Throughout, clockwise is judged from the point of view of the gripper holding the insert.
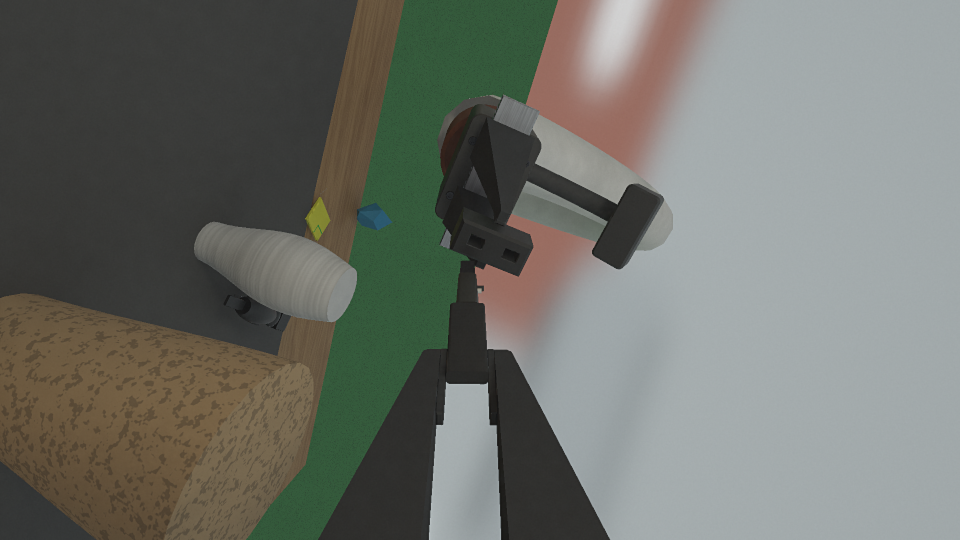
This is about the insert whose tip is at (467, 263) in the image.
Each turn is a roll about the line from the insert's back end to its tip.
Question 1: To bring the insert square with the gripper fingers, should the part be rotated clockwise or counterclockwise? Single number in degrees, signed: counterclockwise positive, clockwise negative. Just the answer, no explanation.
0
